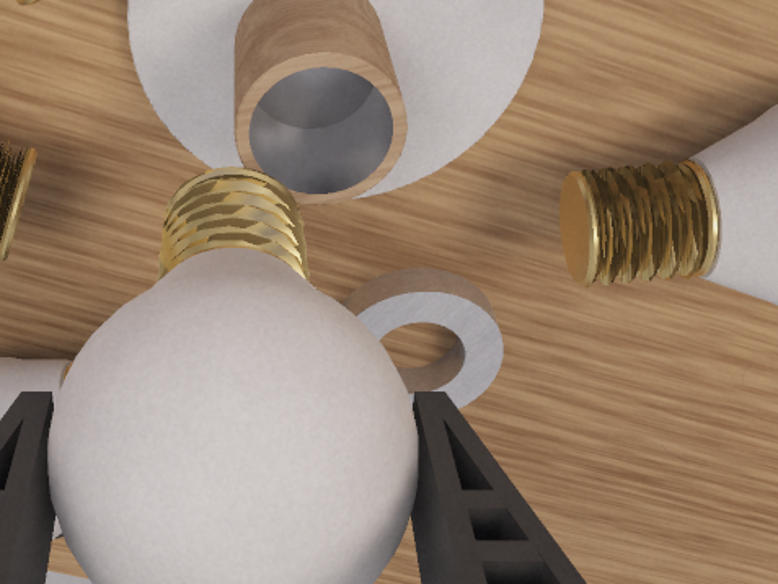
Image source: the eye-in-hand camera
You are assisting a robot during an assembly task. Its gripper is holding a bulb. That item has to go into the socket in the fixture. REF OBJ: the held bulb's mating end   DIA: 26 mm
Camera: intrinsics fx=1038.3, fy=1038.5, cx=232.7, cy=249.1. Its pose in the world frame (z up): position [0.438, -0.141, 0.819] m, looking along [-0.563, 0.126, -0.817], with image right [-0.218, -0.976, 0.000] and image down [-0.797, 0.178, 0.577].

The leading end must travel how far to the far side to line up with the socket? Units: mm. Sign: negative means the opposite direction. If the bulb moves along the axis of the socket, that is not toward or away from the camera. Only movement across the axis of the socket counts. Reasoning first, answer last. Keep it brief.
Leading end at (233, 223), socket at (320, 133)
Gap along the axis ≈ 10.1 mm
Pushed straight in, it lands at (233, 194)
Its miss has a component of 54.5 px to the far side
Scale that way ≈ 4.62 px/mm
Offset = 54.5 / 4.62 = 11.8 mm
=> -11.8

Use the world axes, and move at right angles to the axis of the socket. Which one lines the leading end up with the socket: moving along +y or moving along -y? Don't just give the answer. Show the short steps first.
Move right ≈ 17.1 mm, along [-0.14, -0.99, 0.00]
Move to the far side ≈ -11.8 mm, along [-0.99, 0.14, 0.00]
y: 17.1 × -0.99 + -11.8 × 0.14 = -18.6 mm
=> -y

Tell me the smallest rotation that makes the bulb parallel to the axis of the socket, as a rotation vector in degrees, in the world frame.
[0, 0, 0]

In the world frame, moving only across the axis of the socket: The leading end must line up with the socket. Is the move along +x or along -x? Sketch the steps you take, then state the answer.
Move right ≈ 17.1 mm, along [-0.14, -0.99, 0.00]
Move to the far side ≈ -11.8 mm, along [-0.99, 0.14, 0.00]
x: 17.1 × -0.14 + -11.8 × -0.99 = 9.3 mm
=> +x

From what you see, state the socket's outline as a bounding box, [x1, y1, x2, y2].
[249, 67, 393, 194]

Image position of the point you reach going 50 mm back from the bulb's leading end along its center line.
(233, 417)

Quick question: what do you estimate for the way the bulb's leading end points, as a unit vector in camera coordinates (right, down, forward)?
[0.00, -0.58, 0.82]

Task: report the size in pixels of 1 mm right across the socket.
5.5
